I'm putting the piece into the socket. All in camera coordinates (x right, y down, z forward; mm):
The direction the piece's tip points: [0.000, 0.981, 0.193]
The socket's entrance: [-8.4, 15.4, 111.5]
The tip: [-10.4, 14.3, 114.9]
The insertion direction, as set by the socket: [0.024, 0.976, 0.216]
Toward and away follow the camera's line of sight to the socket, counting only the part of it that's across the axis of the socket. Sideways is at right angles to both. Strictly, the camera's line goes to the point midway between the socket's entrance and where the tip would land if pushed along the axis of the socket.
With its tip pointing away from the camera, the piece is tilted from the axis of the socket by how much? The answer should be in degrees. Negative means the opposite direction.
-1.2

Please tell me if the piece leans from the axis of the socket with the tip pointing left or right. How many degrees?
Left, 1.5 degrees

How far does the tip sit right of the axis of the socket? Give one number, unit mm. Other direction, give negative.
-1.7

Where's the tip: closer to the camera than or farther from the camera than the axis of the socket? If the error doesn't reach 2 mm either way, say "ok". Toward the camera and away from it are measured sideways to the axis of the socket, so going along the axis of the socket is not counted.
Farther
